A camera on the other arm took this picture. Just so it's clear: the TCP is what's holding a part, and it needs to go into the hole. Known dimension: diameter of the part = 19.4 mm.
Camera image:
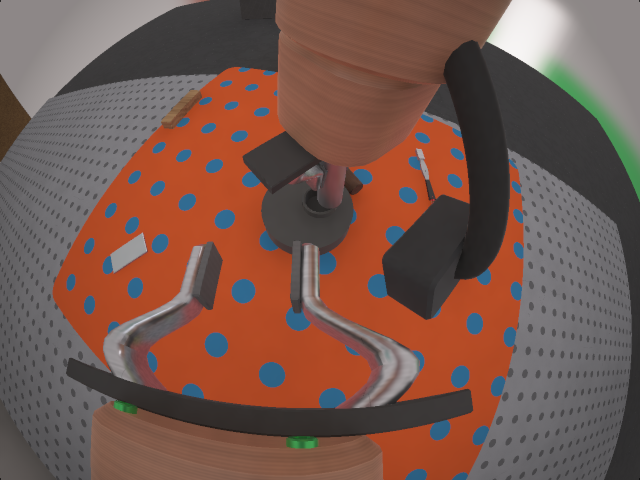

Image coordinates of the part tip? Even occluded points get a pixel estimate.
[329, 197]

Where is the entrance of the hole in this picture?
[320, 198]

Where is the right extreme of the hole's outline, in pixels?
[335, 200]

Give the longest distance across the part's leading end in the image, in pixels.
25

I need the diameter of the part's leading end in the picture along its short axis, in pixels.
21

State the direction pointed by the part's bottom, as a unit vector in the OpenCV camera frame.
[0.01, 0.34, 0.94]

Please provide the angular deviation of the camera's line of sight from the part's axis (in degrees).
30

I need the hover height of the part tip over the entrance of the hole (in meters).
0.0065

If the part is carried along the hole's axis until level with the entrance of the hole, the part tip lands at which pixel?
[329, 202]

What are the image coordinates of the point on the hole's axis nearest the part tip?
[320, 194]

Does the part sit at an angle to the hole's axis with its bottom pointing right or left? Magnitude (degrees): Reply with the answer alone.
3° right

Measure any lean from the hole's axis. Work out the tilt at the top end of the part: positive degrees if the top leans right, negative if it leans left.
-3°

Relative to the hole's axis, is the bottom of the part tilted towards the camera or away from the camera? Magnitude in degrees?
4° away

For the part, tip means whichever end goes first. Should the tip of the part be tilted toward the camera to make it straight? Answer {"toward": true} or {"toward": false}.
{"toward": true}

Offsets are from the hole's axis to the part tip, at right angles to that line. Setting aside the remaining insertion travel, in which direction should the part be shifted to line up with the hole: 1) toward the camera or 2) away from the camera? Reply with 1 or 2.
2

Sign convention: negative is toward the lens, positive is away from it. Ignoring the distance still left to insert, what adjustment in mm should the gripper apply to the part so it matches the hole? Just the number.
2.5

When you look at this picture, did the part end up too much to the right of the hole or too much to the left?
right

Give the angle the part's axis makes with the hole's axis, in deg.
5
